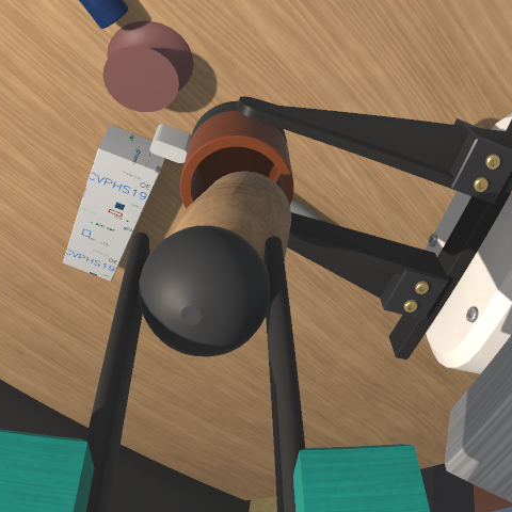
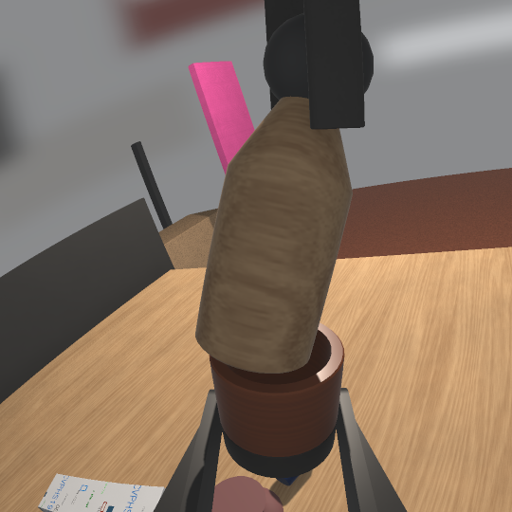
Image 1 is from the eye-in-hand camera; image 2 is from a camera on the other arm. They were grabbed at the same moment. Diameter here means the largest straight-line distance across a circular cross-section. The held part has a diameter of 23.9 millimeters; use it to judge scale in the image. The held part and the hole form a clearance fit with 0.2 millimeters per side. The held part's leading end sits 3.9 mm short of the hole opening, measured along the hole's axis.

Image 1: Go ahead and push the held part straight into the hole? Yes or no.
No. Tilt the held part's back end 6.7° to the right and 16.4° away from the viewer, pivoting on its leading end. Shift the held part 2.4 mm to the left and 5.8 mm toward the viewer. Then slide it straight in.
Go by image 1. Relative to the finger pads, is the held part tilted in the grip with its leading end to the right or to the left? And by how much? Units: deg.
8.8° right
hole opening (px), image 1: (236, 189)
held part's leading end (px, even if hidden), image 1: (245, 216)
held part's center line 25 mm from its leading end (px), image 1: (232, 240)
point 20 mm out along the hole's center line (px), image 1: (235, 228)
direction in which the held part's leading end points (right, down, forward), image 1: [0.17, -0.17, 0.97]
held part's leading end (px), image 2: (252, 344)
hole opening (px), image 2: (276, 347)
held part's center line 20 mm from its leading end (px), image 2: (273, 250)
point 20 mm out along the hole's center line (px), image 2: (274, 264)
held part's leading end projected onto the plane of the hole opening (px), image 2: (253, 359)
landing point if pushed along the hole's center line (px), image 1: (245, 209)
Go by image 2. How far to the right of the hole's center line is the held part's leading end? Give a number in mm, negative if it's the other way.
-5.1
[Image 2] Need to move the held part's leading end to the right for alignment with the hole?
yes
